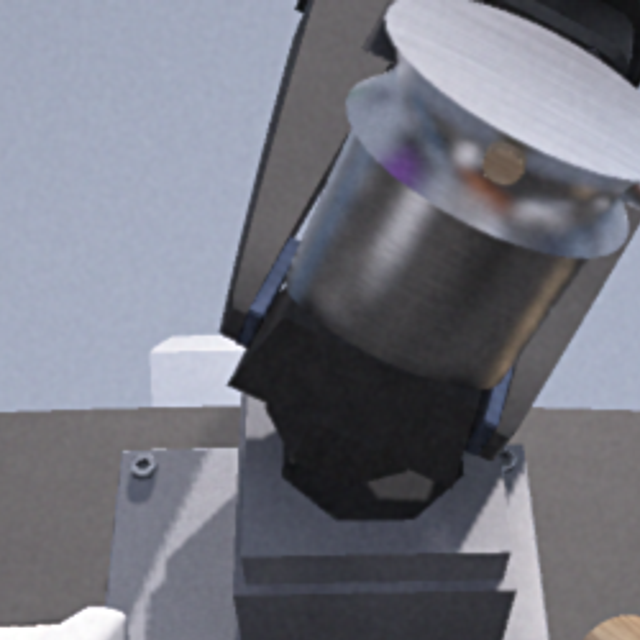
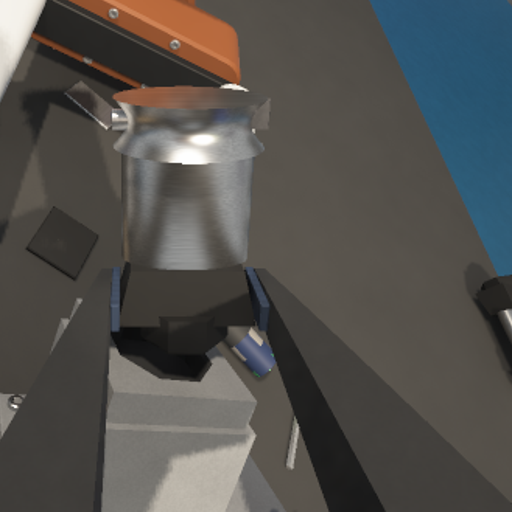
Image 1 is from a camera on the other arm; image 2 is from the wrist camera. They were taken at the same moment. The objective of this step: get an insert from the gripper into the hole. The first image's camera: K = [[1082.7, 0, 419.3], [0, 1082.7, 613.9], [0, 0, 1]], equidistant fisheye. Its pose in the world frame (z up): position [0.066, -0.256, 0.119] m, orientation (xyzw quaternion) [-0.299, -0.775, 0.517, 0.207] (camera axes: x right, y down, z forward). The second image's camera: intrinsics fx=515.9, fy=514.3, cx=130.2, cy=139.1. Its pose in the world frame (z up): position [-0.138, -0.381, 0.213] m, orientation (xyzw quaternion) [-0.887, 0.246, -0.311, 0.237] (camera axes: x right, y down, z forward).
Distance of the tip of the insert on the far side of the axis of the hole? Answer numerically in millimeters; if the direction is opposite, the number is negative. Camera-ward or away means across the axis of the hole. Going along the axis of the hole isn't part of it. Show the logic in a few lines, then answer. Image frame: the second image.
The second image: tip at (182, 327), hole at (160, 346)
The first image: tip at (341, 422), hole at (372, 446)
Let g be the gap along the axis, d the offset away from the second image's camera, and s the offset to the right in the second image
s ≈ 4.2 mm
In the second image it looks 7.3 mm out along the axis: 0.88 g + 0.47 d - 0.01 s = 7.3
In the first image it looks 3.8 mm out along the axis: 0.61 g - 0.69 d + 0.39 s = 3.8
Solving: g = 6.8 mm, d = 2.9 mm
Answer: 2.9
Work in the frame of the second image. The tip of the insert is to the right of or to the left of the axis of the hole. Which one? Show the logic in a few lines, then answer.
Tip at (182, 327), hole at (160, 346)
Gap along the axis ≈ 6.8 mm
Pushed straight in, it lands at (174, 347)
Its miss has a component of 14.5 px to the right
Scale that way ≈ 3.45 px/mm
Offset = 14.5 / 3.45 = 4.2 mm
Answer: Right
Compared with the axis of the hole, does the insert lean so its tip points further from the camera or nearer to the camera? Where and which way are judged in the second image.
Further
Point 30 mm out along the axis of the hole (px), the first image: (377, 322)
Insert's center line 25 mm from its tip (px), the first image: (399, 319)
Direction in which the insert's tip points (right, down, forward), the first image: [-0.39, 0.47, 0.79]
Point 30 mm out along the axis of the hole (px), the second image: (193, 254)
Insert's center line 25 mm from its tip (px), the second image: (184, 251)
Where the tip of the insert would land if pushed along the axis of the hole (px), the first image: (341, 447)
